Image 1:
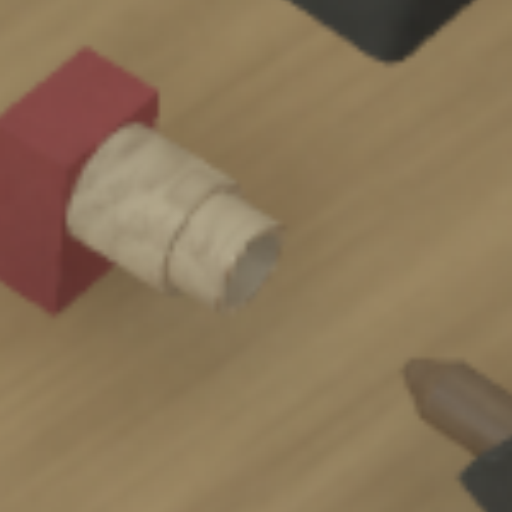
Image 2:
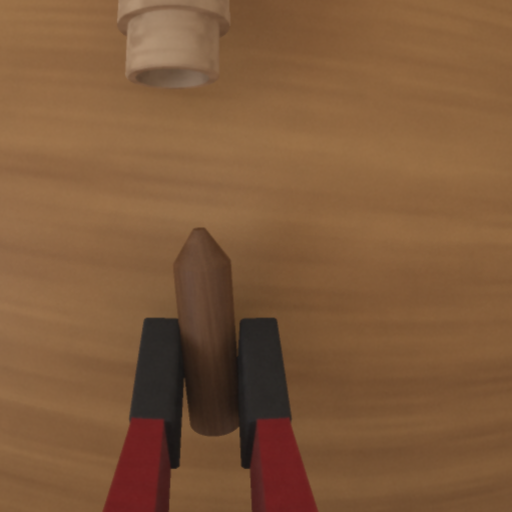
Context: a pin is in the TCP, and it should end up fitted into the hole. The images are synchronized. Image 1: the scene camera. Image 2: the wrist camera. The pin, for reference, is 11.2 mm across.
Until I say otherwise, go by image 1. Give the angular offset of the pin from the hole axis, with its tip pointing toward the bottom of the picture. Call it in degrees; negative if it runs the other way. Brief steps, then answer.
Tip at (406,365)
10 mm back along its center line: (458,401)
If it were straight, that would be at (457,397)
The difference has a component of 2.6 px toward the bottom of the picture
At about 6.4 px/mm, that's 2.6 / 6.4 = 0.4 mm
Its tail end leans asin(0.4 / 10) = 2° that way, so its tip points toward the top of the picture
Answer: -2
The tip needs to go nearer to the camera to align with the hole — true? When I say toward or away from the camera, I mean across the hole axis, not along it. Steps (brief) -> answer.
Image 1: tip at (406,365), hole at (251,270)
Image 2: tip at (199,228), hole at (172,78)
Let g be the gap along the axis, d the offset away from image 1's camera, and s the offset downward in image 1
s ≈ -0.1 mm
In image 1 it looks 28.4 mm out along the axis: 0.93 g + 0.37 d = 28.4
In image 2 it looks 5.3 mm across the axis (right is positive): 0.68 d - 0.73 s = 5.3
Solving: g = 27.5 mm, d = 7.7 mm
Answer: yes
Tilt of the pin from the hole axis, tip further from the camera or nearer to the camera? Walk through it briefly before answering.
If it were straight, the pin would be seen about 71° from end-on
It's seen about 80° from end-on
Its tail end leans 80 - 71 = 9° further from the camera, so its tip points nearer to the camera
Answer: nearer
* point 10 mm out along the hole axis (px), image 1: (302,301)
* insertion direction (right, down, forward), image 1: [-0.74, -0.49, 0.46]
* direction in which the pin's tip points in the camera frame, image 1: [-0.78, -0.55, 0.30]
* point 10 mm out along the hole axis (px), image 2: (171,132)
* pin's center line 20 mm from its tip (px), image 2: (206,324)
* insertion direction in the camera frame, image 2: [0.00, -0.99, 0.10]
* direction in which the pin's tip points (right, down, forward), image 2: [-0.07, -1.00, -0.06]
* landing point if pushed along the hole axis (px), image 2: (199,86)
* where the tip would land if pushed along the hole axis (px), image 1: (267,278)
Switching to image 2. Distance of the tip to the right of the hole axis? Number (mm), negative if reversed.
5.1
